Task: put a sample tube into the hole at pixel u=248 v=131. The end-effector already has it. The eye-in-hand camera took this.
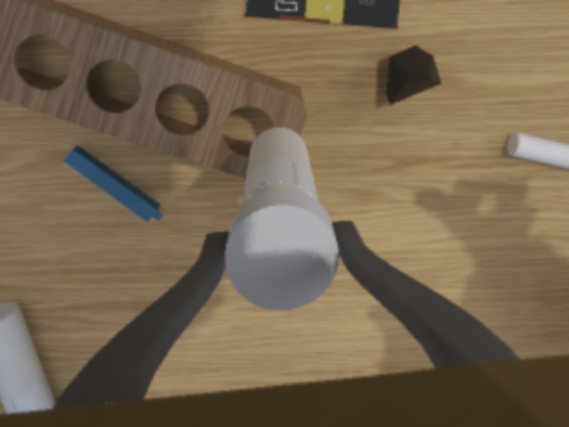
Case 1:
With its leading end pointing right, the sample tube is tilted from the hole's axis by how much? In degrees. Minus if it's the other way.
0.3
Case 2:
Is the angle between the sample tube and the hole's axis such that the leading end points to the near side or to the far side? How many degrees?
1.8° to the far side
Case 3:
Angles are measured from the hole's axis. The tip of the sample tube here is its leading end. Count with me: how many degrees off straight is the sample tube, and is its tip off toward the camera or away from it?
1.8 degrees, away from the camera.
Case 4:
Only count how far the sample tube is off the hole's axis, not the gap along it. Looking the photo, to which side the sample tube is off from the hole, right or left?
Right
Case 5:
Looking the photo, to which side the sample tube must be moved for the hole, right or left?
Left
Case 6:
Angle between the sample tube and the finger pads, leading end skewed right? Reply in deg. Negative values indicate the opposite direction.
1.1
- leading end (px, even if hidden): (278,154)
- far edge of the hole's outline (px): (247,157)
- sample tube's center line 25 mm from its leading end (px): (279,173)
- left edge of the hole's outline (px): (221,130)
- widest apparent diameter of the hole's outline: 53 px
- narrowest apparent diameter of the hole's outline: 50 px
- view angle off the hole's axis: 15.7°
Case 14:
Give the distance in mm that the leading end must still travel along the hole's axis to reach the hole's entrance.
Unclear at this size: roughly 12 to 38 mm. A closer look would help.
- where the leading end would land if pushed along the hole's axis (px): (277,134)
